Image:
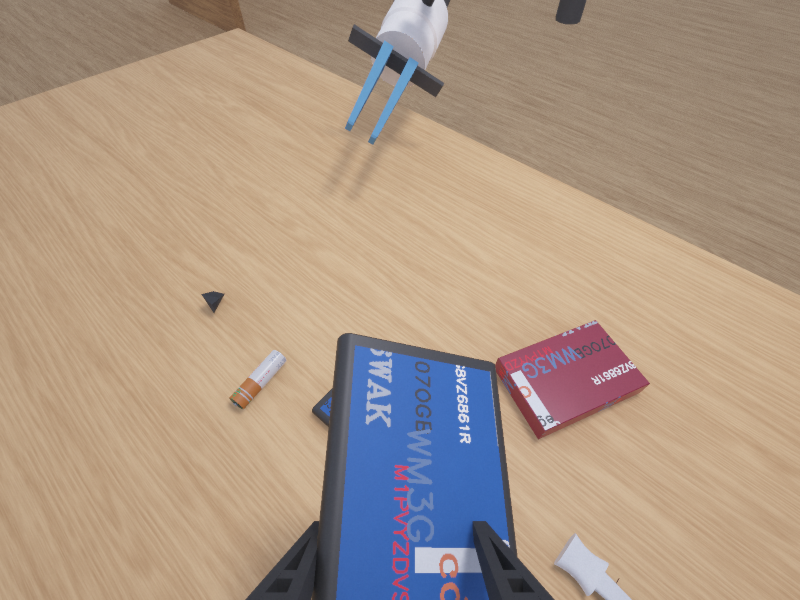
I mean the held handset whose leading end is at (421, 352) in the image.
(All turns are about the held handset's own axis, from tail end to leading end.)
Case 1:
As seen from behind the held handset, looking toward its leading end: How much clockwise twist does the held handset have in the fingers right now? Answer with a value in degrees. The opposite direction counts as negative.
25
